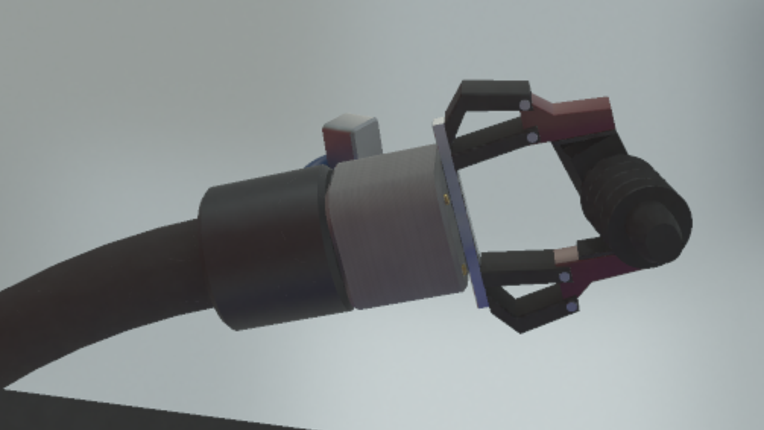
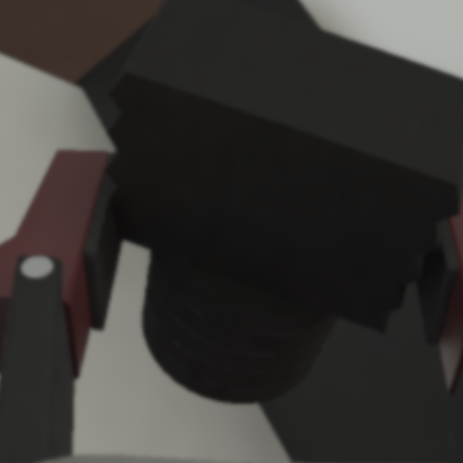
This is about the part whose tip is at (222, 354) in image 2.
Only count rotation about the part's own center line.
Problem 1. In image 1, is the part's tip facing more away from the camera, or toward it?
Toward

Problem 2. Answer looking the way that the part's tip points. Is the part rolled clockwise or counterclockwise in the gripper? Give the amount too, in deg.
Clockwise, 15°

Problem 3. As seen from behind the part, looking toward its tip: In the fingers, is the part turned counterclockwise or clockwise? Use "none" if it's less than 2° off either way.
Clockwise

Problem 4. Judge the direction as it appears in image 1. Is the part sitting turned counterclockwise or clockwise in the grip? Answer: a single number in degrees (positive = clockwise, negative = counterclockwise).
-15
